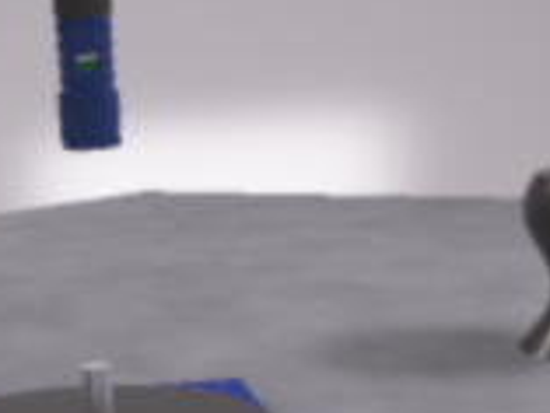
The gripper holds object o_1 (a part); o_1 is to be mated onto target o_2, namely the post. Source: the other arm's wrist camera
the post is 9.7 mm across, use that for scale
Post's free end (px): (94, 365)
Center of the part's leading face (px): (91, 147)
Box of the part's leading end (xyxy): [61, 142, 122, 151]
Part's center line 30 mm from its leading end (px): (84, 37)
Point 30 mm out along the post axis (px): (87, 273)
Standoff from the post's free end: 67.7 mm
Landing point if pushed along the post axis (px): (107, 363)
